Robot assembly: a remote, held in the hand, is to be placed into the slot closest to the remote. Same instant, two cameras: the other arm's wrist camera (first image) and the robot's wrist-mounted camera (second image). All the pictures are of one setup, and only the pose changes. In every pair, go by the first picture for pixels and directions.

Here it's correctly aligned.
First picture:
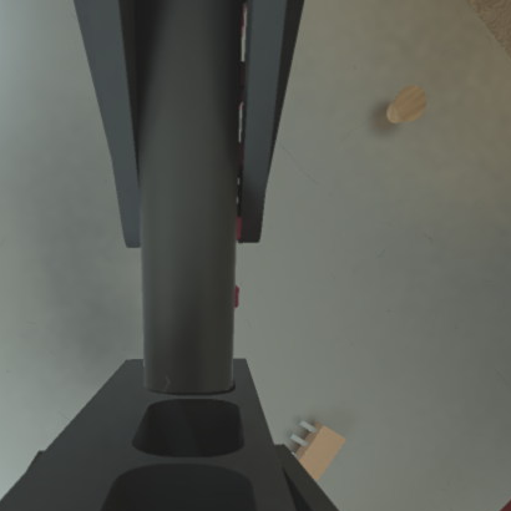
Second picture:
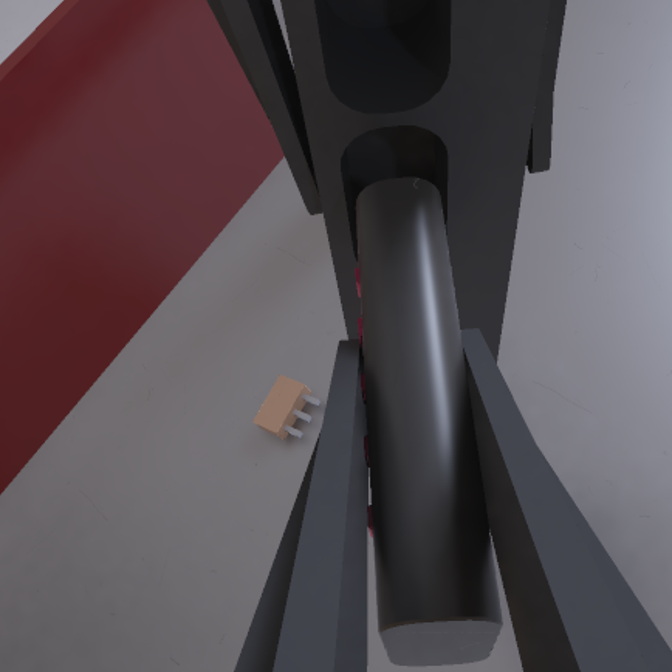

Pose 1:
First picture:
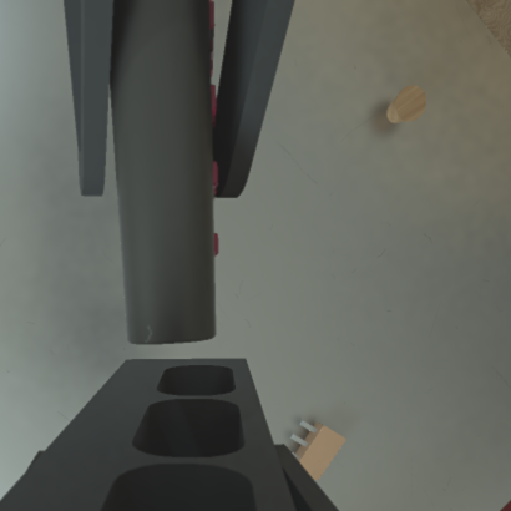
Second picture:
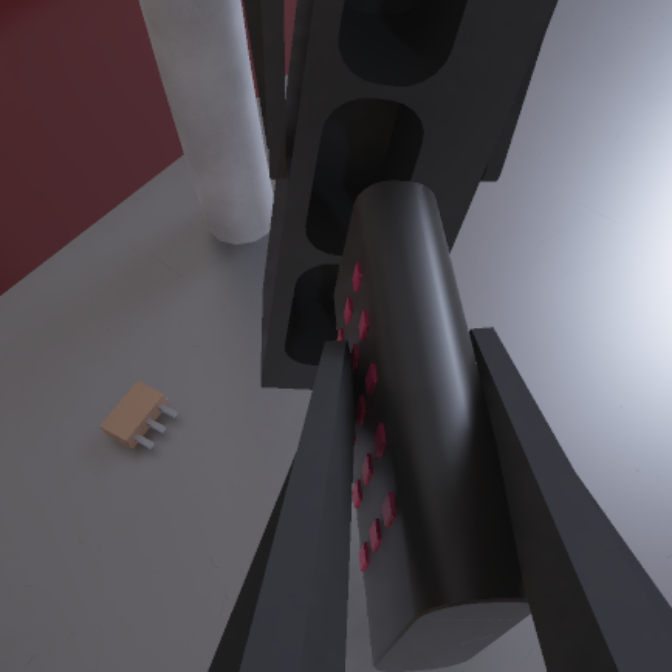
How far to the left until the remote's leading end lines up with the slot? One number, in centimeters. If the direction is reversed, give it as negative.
-0.3

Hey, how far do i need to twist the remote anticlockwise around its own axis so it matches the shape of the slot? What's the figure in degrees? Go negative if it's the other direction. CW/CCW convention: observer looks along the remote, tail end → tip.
-1

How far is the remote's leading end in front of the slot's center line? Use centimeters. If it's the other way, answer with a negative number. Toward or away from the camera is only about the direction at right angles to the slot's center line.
-0.1

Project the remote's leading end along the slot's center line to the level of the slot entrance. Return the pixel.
[175, 421]

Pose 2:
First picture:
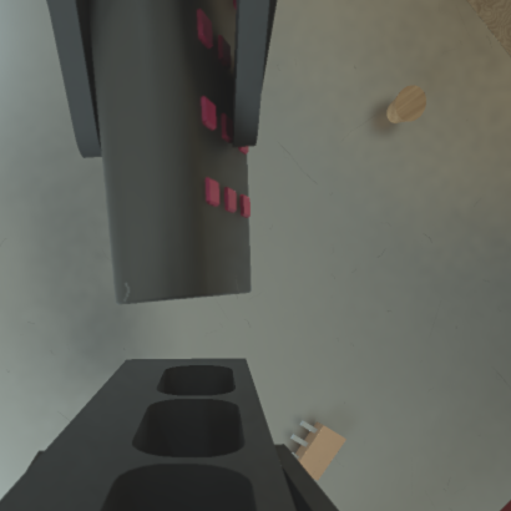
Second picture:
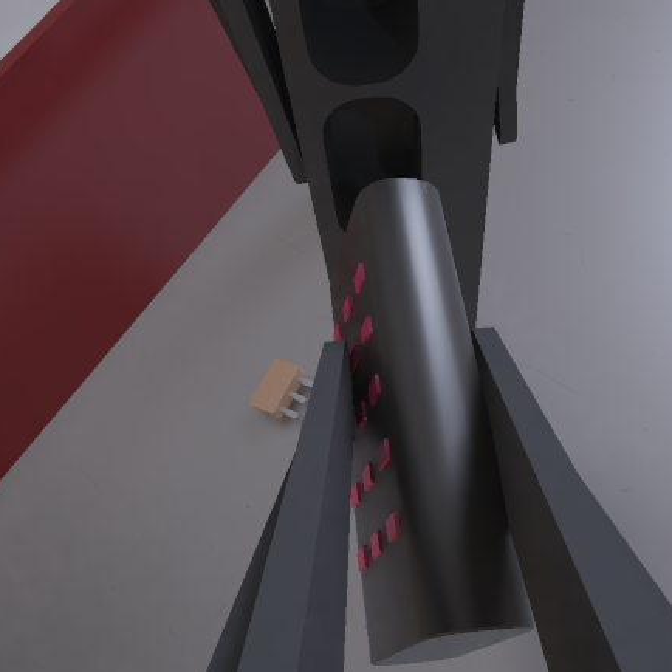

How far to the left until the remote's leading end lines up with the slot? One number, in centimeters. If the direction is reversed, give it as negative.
0.0

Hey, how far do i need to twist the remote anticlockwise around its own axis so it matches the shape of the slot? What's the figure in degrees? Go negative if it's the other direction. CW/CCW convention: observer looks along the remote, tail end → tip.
18

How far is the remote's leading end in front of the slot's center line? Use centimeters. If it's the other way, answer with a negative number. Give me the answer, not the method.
0.7

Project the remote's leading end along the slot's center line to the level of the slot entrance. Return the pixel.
[189, 431]

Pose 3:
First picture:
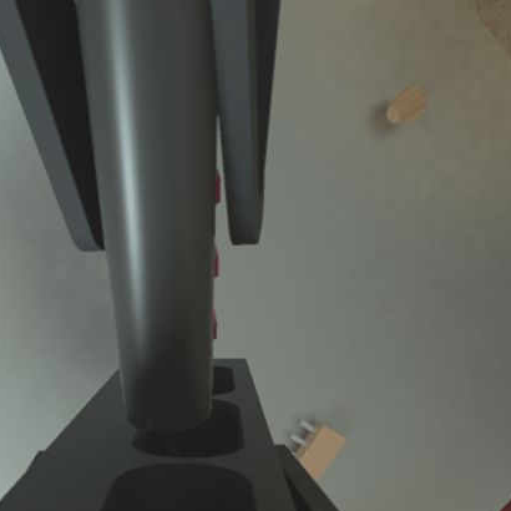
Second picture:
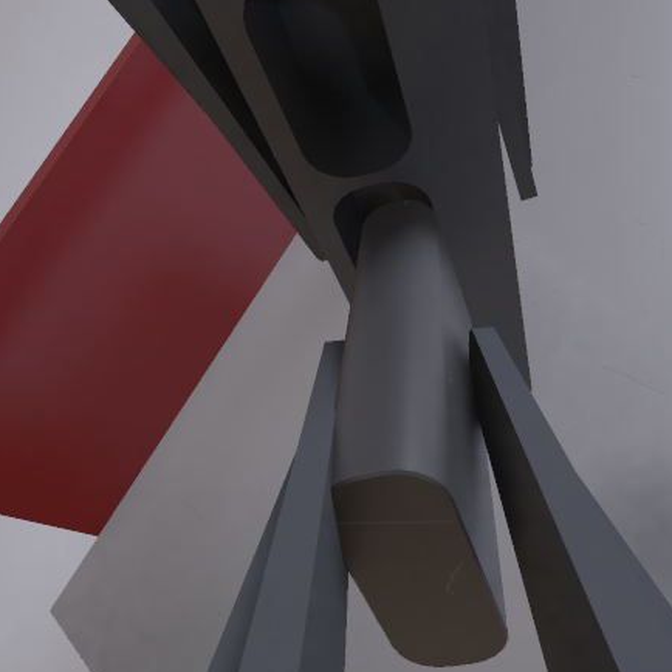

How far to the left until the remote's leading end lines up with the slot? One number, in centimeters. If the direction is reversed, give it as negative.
-0.5

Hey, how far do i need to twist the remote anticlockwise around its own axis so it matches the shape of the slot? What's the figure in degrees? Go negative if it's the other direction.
-5

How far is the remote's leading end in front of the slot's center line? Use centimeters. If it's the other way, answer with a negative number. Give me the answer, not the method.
0.2

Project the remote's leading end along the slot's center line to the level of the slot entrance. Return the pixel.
[167, 425]

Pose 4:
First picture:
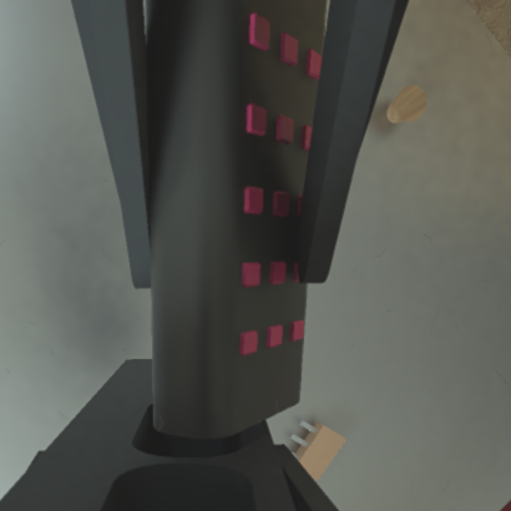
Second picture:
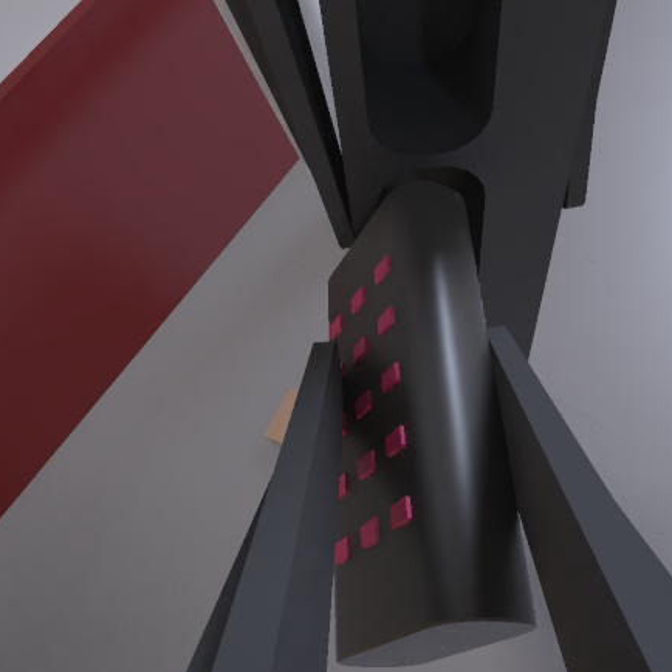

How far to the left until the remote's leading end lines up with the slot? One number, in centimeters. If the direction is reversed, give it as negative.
0.9

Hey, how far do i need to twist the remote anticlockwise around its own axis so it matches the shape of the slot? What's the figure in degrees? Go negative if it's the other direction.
32

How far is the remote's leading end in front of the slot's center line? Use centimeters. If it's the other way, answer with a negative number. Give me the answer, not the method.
0.5

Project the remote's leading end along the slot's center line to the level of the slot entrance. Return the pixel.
[231, 428]

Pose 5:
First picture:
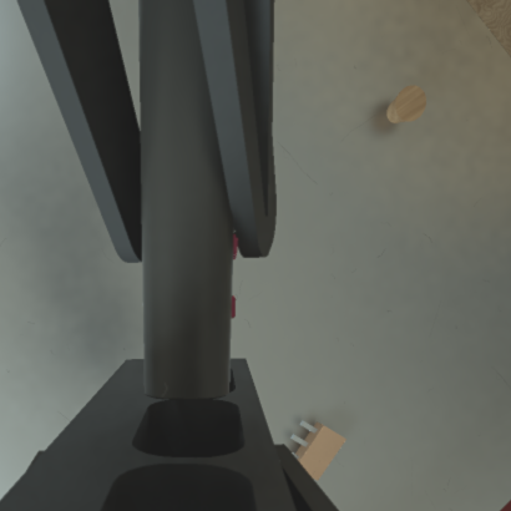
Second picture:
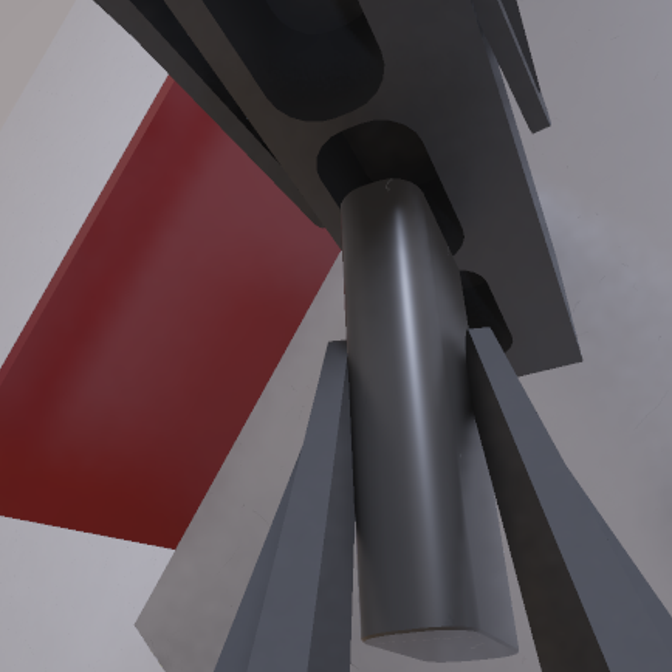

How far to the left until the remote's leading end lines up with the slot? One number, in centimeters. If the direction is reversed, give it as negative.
0.0

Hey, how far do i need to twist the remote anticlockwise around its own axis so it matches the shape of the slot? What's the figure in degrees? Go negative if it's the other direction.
2

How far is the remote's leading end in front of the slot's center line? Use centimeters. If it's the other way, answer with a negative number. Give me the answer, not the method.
-0.4

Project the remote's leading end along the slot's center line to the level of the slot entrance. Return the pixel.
[190, 418]
